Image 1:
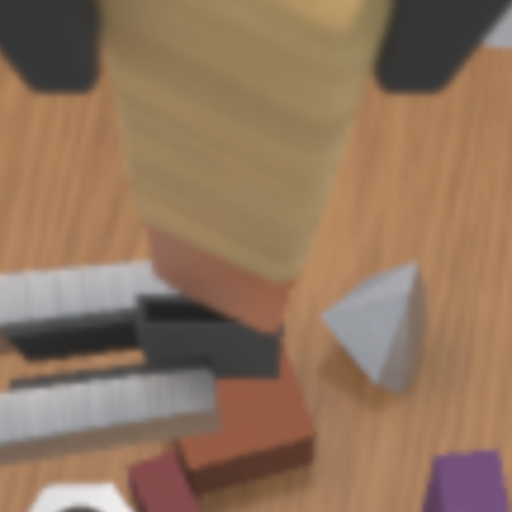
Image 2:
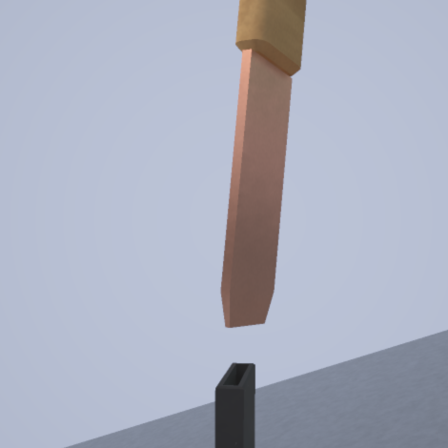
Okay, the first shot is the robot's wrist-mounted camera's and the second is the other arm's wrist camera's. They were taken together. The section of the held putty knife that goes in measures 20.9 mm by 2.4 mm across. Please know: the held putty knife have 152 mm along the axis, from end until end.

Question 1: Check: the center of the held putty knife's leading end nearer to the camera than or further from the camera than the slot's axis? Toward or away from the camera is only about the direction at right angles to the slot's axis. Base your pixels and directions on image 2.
further

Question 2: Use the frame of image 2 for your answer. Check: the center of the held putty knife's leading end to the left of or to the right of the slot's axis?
right

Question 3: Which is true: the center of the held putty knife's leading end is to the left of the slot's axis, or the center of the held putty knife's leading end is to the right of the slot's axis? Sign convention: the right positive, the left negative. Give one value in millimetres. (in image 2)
2.0

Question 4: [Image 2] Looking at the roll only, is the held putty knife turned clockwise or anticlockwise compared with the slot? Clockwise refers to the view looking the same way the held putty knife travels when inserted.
clockwise

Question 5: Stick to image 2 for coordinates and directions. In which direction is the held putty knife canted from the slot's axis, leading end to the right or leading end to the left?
left

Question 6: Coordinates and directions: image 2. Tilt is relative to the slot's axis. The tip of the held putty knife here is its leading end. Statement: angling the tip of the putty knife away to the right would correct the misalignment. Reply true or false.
true
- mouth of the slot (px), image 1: (209, 311)
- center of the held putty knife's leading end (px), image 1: (217, 306)
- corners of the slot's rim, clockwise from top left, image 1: (143, 301), (275, 300), (275, 321), (144, 321)
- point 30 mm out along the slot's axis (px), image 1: (205, 261)
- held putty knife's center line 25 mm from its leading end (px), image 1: (219, 277)
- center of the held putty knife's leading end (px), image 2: (246, 325)
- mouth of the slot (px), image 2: (237, 373)
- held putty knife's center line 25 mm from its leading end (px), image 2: (255, 219)
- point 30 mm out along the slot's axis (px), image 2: (237, 243)
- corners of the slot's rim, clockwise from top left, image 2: (236, 363), (249, 364), (238, 385), (222, 384)
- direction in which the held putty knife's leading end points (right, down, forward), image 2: [-0.09, 0.99, -0.06]
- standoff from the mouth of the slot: 10.9 mm
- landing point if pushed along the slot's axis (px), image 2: (245, 372)
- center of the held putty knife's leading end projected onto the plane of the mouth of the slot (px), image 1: (218, 322)

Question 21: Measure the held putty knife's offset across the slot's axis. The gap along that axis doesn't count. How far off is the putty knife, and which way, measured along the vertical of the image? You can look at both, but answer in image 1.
1.8 mm toward the bottom

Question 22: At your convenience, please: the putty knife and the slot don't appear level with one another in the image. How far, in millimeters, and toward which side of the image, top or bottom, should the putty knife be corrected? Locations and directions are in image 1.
Toward the top, 1.8 mm
